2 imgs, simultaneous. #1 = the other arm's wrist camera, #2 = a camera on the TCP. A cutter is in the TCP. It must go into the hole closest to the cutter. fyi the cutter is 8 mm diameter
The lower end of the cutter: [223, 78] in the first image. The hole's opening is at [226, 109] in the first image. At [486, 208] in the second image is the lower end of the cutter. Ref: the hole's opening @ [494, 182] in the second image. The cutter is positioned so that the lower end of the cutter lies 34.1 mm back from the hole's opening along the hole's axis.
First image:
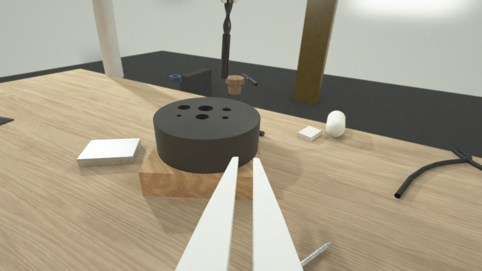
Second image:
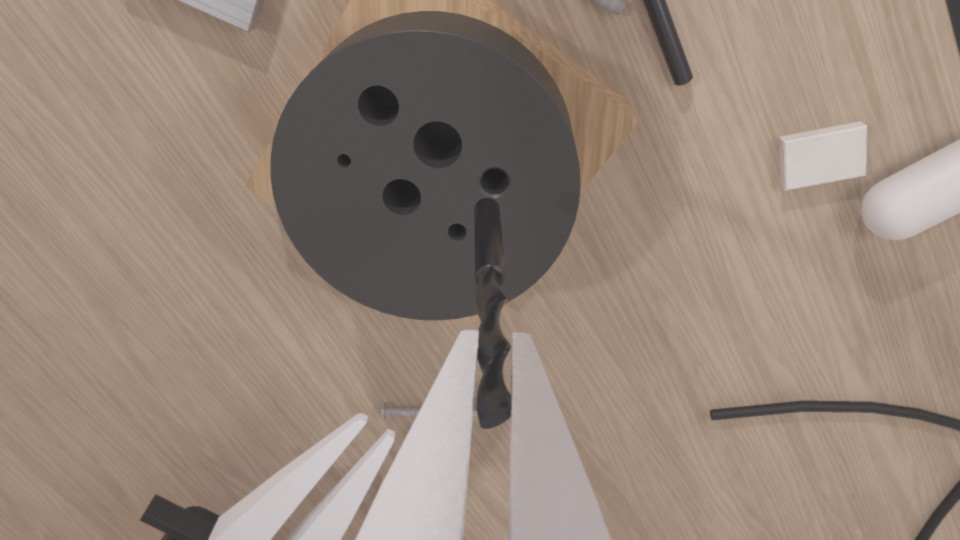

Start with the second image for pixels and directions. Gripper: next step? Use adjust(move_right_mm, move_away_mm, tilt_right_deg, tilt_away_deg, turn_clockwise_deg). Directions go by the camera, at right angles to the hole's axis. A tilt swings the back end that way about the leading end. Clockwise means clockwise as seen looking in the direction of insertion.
adjust(1.8, 4.8, -3, 0, 0)
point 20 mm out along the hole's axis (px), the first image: [227, 91]
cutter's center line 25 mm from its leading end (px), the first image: [225, 53]
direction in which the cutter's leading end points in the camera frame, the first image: [-0.09, 0.89, 0.44]
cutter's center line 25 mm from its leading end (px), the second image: [488, 245]
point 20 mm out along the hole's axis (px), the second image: [492, 205]
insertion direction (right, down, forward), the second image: [0.04, -0.47, 0.88]
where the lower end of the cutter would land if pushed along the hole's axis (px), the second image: [490, 169]
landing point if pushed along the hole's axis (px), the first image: [223, 107]
